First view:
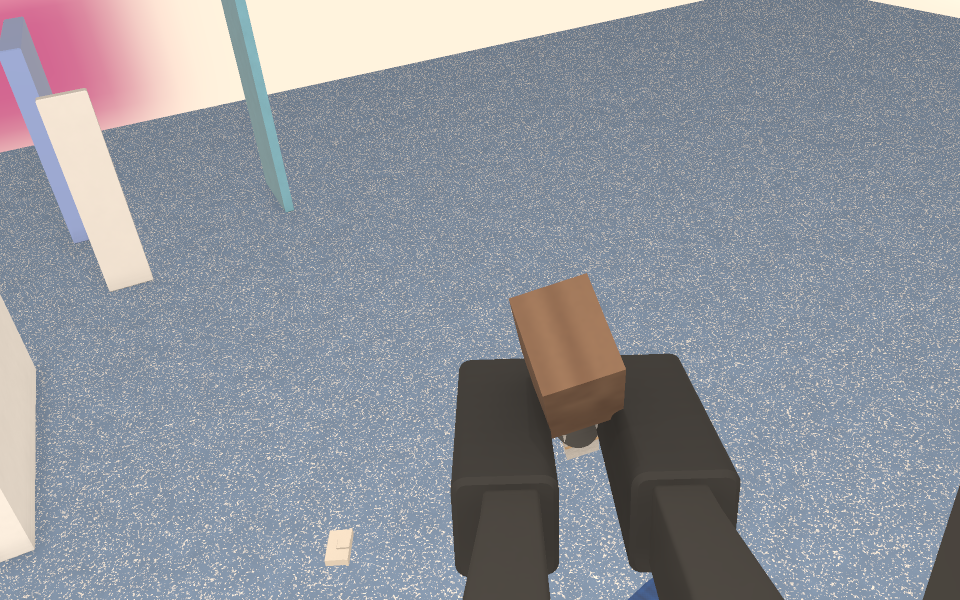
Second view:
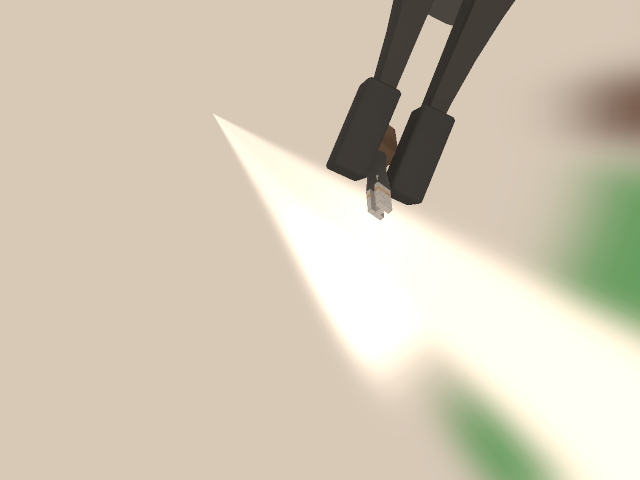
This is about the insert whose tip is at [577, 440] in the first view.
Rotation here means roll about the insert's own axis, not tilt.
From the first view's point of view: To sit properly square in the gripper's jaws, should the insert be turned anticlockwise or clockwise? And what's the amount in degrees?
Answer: Clockwise, 15°
